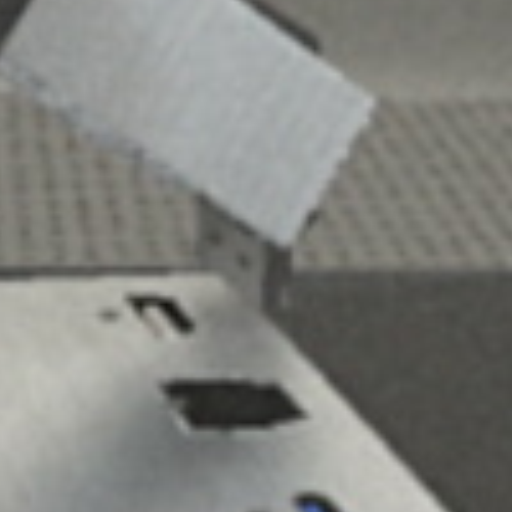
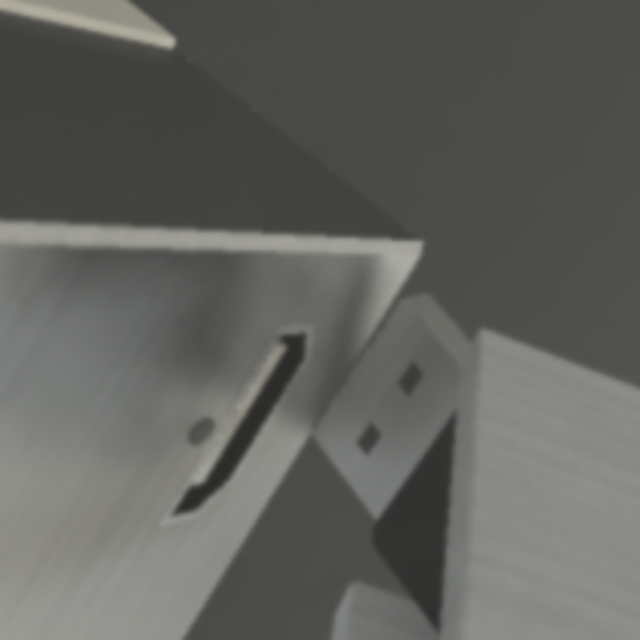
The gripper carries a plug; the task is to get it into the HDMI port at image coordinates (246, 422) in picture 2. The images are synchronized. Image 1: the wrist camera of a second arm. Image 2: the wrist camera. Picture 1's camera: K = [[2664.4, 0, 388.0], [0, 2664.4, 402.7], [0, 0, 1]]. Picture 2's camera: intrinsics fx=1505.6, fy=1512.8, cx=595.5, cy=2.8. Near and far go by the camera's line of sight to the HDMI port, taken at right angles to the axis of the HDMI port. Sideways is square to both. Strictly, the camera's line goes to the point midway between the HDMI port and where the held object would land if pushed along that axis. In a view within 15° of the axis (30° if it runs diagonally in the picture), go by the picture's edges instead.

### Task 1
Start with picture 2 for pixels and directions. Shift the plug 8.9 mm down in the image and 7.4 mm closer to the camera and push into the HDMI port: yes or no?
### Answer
No. Swing the plug's back end 10° up in the image, pivoting on its tip. Twist it 14° clockwise, as seen from its back end. Then make that move, and slide it straight in.

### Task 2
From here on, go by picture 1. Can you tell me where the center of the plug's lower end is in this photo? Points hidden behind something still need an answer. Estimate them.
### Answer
[247, 283]

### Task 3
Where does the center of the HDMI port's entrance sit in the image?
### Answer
[162, 314]

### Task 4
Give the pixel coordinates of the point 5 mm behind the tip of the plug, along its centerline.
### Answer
[248, 238]

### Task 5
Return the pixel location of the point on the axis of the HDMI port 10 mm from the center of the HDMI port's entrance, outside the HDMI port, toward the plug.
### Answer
[165, 217]

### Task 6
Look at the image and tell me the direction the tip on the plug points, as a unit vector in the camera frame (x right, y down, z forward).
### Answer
[-0.04, 0.88, 0.48]

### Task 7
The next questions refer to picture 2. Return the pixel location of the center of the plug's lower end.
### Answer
[375, 359]

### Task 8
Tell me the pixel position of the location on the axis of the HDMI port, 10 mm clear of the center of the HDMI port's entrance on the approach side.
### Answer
[350, 516]

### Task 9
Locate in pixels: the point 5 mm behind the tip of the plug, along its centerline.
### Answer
[416, 410]

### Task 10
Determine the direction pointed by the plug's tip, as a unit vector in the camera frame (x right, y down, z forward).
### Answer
[-0.65, -0.62, 0.44]

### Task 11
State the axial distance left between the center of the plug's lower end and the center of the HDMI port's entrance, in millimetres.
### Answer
1.3

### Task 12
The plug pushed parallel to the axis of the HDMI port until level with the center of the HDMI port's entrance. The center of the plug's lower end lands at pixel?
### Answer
[363, 349]

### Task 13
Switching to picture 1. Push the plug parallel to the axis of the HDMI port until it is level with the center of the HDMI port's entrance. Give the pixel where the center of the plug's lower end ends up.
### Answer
[246, 295]
